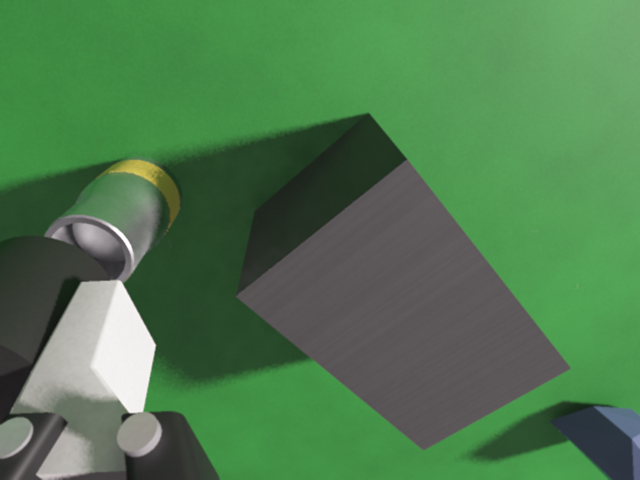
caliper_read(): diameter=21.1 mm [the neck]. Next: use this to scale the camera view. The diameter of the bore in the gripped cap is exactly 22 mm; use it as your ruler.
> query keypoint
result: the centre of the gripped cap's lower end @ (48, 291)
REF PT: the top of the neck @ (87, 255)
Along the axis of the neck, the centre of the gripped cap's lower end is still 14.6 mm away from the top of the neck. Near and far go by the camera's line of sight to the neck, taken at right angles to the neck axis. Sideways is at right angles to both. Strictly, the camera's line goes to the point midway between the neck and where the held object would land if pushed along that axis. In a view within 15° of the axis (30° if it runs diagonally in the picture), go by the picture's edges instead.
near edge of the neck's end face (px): (112, 229)
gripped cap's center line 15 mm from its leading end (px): (8, 339)
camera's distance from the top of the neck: 11.3 cm
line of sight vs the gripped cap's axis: 41.6°
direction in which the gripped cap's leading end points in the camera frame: [-0.12, -0.46, 0.88]
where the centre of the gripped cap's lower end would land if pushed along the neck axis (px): (80, 256)
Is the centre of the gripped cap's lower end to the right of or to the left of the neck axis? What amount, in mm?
left, 1.1 mm
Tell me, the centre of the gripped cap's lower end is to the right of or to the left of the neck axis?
left
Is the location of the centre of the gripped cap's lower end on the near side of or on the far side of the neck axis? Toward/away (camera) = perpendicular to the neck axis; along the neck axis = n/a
far side
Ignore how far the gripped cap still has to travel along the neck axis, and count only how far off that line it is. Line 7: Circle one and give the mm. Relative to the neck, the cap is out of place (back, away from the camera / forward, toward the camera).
Back, away from the camera, 1.4 mm
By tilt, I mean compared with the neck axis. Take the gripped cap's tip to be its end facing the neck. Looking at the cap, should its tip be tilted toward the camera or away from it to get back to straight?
toward
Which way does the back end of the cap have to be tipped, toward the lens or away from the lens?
Away from the lens
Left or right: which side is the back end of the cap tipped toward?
Right
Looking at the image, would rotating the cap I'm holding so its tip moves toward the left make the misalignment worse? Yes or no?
Yes
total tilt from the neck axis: 3.9°
